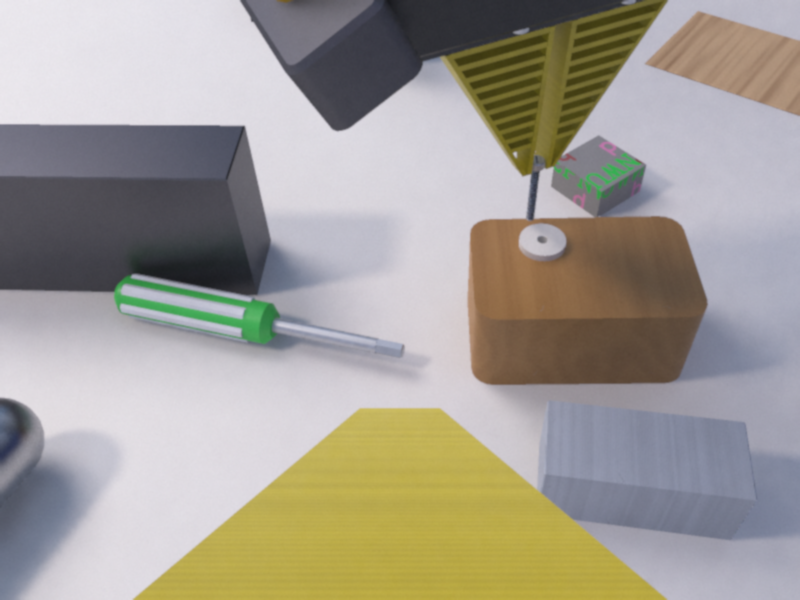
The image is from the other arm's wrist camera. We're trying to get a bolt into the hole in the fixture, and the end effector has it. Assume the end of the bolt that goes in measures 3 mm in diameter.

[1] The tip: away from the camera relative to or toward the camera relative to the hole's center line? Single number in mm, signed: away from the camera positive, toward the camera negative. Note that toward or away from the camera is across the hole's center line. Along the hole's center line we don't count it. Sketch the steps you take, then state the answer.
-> Tip at [530, 218], hole at [542, 239]
Gap along the axis ≈ 1.9 mm
Pushed straight in, it lands at [529, 222]
Its miss has a component of 15.4 px away from the camera
Scale that way ≈ 1.91 px/mm
Offset = 15.4 / 1.91 = 8.1 mm
Answer: 8.1
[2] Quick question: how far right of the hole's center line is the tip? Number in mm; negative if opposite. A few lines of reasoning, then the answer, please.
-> Tip at [530, 218], hole at [542, 239]
Gap along the axis ≈ 1.9 mm
Pushed straight in, it lands at [529, 222]
Its miss has a component of 15.3 px left
Scale that way ≈ 2.83 px/mm
Offset = 15.3 / 2.83 = 5.4 mm
Answer: -5.4
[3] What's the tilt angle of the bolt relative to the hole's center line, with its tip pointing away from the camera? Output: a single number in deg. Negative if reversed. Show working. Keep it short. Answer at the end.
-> Tip at [530, 218]
20 mm back along its center line: [535, 174]
If it were straight, that would be at [535, 174]
The difference has a component of 0.0 px away from the camera
At about 1.88 px/mm, that's 0.0 / 1.88 = 0.0 mm
Its top leans asin(0.0 / 20) = 0° that way
Answer: 0
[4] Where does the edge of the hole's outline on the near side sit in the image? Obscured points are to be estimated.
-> [542, 243]
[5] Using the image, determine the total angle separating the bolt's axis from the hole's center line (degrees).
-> 0
